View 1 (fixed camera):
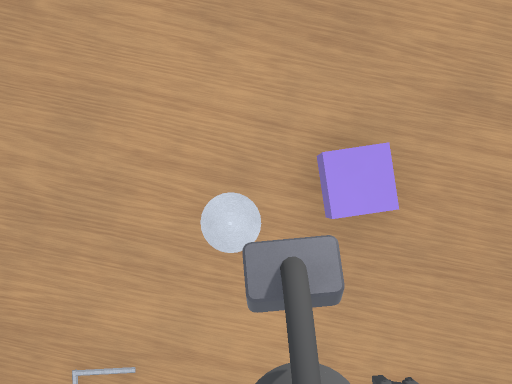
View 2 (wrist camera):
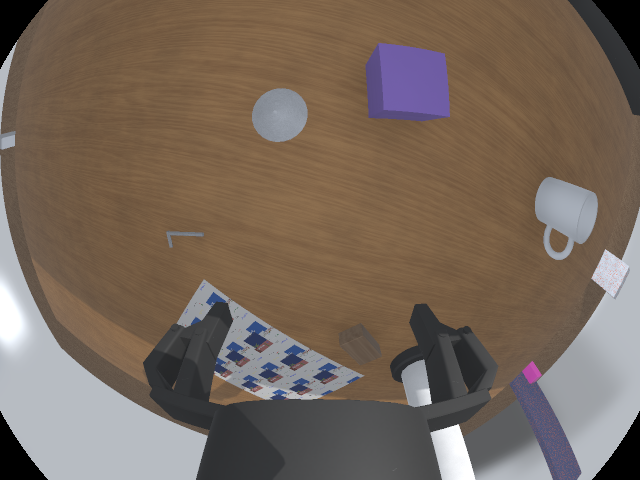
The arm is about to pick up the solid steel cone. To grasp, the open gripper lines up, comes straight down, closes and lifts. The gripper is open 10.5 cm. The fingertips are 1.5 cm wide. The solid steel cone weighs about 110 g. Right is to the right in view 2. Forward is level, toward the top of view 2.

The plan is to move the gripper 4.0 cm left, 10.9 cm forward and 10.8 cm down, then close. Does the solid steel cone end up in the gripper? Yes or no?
No
